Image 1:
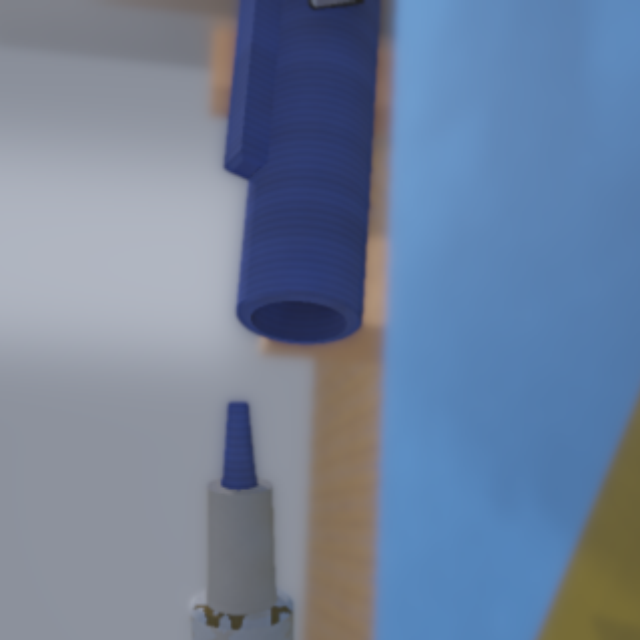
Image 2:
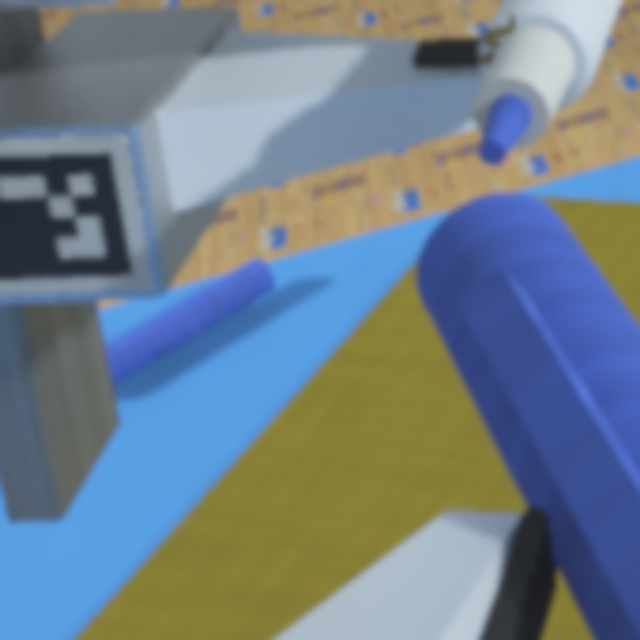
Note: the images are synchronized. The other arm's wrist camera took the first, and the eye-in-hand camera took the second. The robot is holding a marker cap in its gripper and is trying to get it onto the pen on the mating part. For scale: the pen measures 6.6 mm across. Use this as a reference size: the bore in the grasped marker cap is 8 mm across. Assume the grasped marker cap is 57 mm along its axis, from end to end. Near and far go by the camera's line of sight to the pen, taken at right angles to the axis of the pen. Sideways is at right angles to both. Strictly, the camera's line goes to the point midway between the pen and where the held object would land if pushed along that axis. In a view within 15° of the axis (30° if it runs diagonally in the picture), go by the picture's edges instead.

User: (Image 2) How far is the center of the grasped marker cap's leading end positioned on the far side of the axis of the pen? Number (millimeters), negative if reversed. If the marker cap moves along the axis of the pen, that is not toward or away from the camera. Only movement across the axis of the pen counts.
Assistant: +4.2

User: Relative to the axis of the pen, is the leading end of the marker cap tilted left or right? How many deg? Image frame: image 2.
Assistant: 27° left

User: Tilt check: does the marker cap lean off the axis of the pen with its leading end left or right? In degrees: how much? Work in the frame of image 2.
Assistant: 27° left

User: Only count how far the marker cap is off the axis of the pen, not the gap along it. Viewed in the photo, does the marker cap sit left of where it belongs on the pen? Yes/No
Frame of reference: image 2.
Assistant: No

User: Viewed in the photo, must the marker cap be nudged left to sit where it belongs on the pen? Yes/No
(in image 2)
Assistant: Yes
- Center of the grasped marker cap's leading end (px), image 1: [298, 322]
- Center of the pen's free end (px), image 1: [238, 402]
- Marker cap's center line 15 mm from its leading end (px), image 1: [310, 160]
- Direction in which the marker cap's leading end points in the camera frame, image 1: [-0.08, 0.98, -0.20]
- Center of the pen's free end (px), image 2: [491, 153]
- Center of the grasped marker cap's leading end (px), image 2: [492, 259]
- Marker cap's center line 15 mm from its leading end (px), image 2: [568, 383]
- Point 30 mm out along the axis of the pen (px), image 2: [375, 395]
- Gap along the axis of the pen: 6.5 mm
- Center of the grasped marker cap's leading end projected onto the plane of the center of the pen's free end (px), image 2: [510, 216]
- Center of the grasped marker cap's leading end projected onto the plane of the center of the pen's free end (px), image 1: [298, 399]

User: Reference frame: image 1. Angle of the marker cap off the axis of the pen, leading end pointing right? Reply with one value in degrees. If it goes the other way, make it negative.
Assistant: -5

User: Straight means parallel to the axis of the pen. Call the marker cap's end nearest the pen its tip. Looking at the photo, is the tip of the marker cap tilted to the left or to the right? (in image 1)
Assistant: To the left.
